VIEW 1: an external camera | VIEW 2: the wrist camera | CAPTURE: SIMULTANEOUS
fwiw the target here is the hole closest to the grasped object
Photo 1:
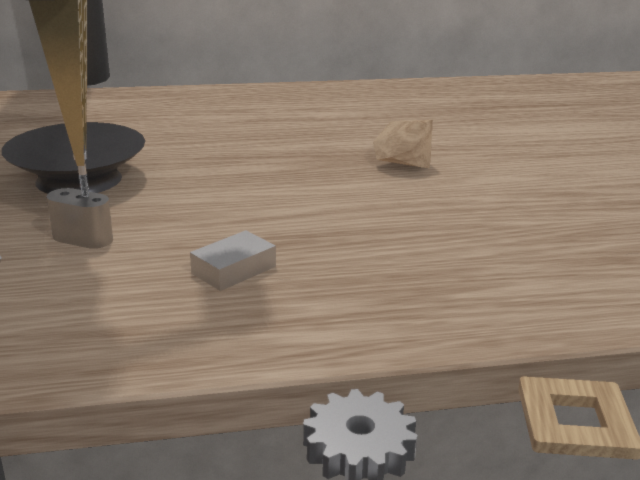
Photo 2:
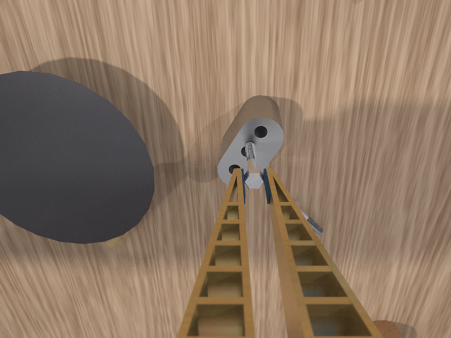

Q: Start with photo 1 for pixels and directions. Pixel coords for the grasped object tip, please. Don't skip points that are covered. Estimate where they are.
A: (85, 195)
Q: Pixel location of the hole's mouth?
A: (80, 196)
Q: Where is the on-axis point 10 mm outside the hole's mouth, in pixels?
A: (78, 182)
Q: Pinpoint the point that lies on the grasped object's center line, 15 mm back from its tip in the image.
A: (82, 175)
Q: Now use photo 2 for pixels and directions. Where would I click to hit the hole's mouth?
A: (247, 151)
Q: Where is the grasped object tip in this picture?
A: (250, 146)
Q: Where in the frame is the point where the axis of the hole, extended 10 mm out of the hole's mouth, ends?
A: (247, 161)
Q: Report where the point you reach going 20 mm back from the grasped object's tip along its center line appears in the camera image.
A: (252, 167)
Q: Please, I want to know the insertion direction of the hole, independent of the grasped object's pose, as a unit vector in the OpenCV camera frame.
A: [0.06, -0.52, 0.85]
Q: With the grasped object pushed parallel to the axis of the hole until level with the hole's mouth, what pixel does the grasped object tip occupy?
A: (250, 145)
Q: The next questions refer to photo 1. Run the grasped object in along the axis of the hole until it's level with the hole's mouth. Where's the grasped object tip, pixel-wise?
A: (85, 197)
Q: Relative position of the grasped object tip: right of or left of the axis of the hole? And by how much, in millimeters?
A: 3 mm right
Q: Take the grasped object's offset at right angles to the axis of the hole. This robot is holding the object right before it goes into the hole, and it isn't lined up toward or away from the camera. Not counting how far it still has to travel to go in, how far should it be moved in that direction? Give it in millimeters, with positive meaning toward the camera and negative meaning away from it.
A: -2 mm
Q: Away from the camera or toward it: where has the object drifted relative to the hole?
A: Toward it
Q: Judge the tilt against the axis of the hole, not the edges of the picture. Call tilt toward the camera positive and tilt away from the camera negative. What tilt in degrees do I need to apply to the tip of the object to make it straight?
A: +3.5°
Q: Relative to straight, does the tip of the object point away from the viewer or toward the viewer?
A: away
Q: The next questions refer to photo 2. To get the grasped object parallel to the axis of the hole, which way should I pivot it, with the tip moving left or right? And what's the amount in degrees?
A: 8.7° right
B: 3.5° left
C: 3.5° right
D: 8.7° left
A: C
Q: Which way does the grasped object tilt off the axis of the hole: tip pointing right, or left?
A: Left
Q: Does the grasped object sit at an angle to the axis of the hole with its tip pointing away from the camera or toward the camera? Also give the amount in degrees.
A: 0.0°
